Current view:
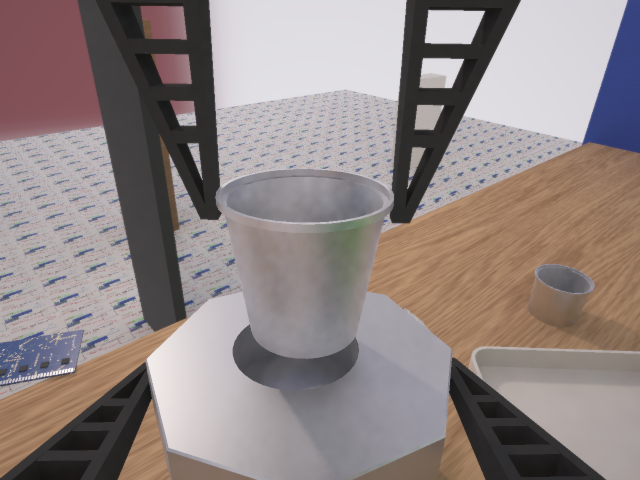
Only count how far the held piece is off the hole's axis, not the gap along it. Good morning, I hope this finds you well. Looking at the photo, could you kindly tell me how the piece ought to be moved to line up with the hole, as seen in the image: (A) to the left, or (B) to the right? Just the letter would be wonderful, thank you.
A

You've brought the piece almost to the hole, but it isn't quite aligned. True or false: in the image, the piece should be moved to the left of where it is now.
True
